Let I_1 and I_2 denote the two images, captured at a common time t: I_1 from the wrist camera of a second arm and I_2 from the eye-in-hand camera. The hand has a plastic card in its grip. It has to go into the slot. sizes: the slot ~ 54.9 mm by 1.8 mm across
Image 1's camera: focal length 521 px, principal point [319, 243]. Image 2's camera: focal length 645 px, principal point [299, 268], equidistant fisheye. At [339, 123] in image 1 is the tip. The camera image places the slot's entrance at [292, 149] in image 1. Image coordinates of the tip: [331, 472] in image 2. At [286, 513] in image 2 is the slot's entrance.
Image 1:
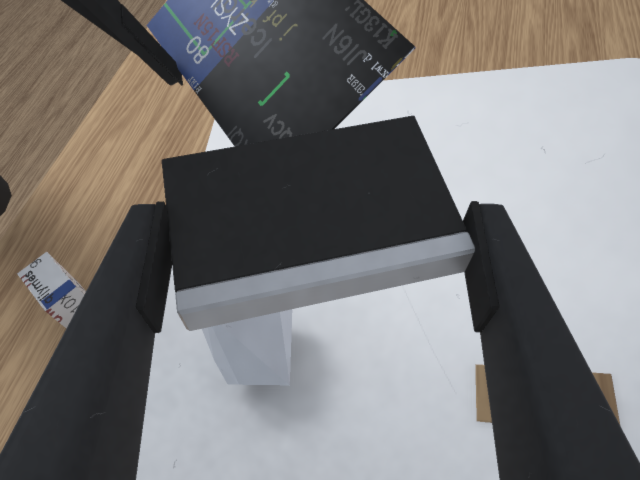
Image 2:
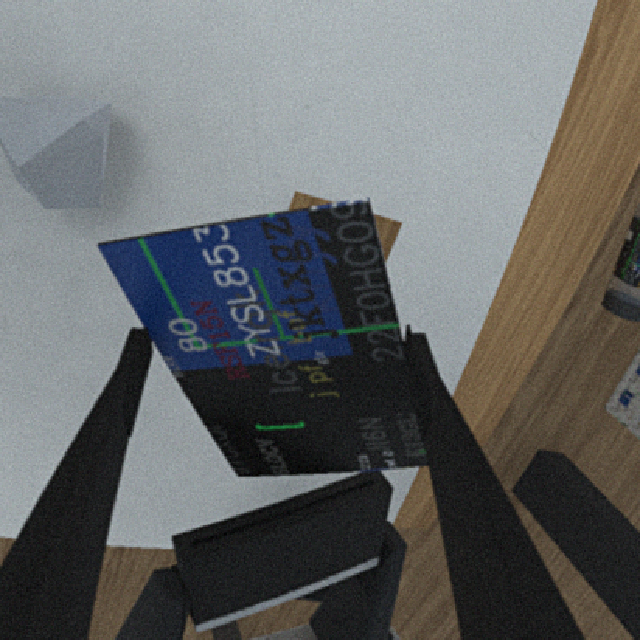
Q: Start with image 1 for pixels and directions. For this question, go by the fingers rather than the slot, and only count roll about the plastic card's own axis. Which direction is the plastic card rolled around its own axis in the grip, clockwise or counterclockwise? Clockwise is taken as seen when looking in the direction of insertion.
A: Clockwise
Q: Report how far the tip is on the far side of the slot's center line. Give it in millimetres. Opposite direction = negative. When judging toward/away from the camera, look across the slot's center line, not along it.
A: 5.2
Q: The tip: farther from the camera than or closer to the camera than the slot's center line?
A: Farther
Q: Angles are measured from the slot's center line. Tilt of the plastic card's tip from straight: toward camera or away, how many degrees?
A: Away, 5°
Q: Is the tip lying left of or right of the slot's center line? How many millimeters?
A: Right, 13.4 mm
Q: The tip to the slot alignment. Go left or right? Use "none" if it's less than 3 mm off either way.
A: Left
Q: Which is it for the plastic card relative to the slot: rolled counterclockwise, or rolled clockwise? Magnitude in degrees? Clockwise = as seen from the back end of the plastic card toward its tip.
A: Clockwise, 33°
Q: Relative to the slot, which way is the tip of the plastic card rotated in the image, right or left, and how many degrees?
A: Right, 19 degrees
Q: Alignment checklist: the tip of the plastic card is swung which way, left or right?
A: right
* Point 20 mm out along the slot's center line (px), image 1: [277, 94]
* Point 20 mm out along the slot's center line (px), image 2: [288, 464]
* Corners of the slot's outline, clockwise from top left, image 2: [192, 541], [370, 479], [373, 483], [194, 546]
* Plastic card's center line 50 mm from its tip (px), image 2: [278, 353]
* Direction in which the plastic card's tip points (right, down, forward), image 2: [0.26, 0.74, 0.61]
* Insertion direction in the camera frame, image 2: [-0.03, 0.86, 0.51]
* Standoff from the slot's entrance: 7.9 mm
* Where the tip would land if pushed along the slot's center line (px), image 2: [329, 490]
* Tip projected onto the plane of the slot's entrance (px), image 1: [346, 145]
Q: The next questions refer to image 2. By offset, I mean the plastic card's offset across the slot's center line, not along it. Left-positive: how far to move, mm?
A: 11.3 mm
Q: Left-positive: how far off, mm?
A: -11.3 mm
